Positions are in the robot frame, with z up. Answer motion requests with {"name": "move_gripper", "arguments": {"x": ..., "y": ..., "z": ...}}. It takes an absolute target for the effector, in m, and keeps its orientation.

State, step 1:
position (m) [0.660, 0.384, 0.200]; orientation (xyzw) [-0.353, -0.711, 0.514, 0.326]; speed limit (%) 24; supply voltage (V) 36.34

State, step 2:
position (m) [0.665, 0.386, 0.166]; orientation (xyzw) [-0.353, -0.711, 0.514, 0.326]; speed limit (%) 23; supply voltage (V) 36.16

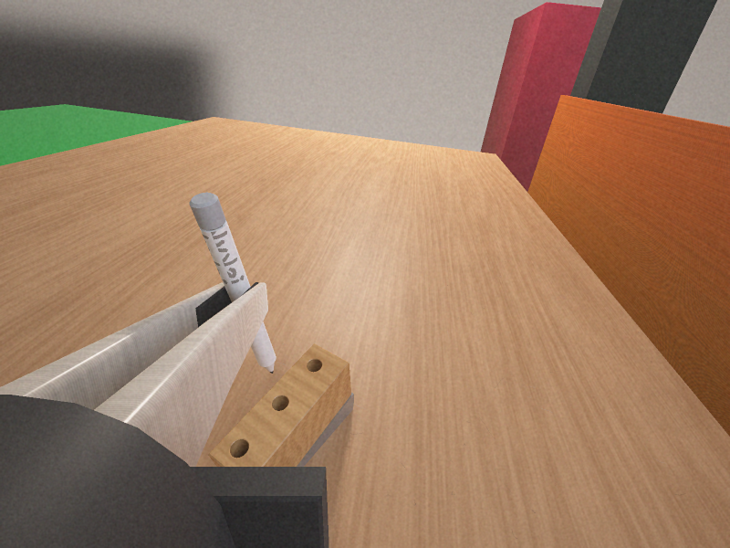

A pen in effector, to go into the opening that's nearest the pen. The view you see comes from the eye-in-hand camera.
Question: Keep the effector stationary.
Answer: {"name": "move_gripper", "arguments": {"x": 0.665, "y": 0.386, "z": 0.166}}

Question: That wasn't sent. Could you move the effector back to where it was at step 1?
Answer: {"name": "move_gripper", "arguments": {"x": 0.660, "y": 0.384, "z": 0.200}}
